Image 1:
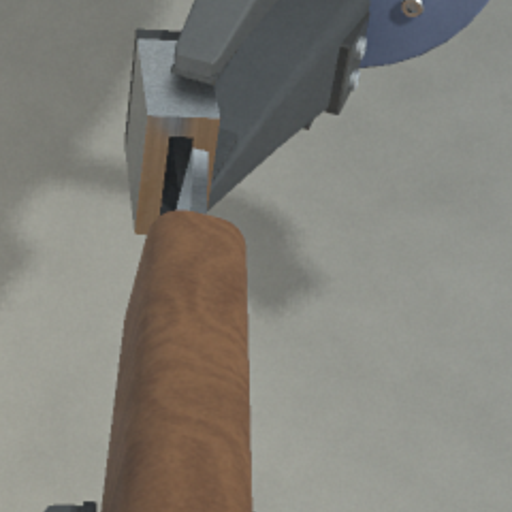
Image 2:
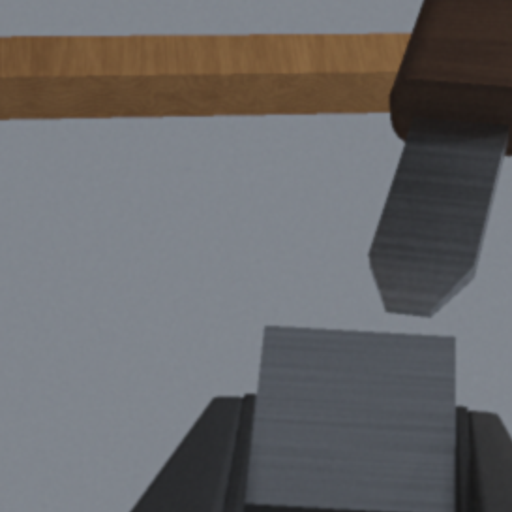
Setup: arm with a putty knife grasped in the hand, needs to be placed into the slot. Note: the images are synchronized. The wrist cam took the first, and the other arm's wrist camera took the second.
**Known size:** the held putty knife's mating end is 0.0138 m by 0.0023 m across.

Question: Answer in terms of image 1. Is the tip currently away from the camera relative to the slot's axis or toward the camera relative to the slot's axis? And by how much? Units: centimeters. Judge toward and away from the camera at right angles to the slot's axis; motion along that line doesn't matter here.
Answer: toward, 0.54 cm
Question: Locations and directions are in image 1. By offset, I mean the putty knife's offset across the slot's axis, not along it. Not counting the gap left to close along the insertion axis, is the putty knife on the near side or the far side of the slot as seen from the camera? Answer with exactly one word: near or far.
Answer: near
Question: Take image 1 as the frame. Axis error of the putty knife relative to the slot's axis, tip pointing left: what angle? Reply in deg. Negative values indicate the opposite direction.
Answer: -5
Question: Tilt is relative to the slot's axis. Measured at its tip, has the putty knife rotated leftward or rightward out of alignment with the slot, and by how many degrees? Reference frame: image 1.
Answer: Rightward, 5°
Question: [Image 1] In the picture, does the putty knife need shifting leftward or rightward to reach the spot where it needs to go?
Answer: It needs shifting leftward.
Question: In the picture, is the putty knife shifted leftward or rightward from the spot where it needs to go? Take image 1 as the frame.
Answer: It's shifted rightward.
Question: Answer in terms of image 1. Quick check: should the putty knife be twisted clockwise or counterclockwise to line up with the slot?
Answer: counterclockwise
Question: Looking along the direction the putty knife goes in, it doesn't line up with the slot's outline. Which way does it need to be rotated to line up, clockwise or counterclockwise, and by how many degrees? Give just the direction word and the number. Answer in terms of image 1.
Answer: counterclockwise 8
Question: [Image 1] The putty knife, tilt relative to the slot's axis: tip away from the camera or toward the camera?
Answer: away
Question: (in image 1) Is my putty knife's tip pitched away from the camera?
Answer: Yes.
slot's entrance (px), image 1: [176, 177]
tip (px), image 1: [190, 170]
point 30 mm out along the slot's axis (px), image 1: [195, 300]
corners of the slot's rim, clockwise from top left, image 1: [169, 136], [193, 137], [183, 217], [159, 216]
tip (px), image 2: [407, 312]
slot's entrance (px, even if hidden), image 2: [358, 356]
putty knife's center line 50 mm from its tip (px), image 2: [477, 69]
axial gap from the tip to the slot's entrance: 0.61 cm
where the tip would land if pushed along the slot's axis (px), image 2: [406, 354]
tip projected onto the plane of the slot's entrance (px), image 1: [186, 147]
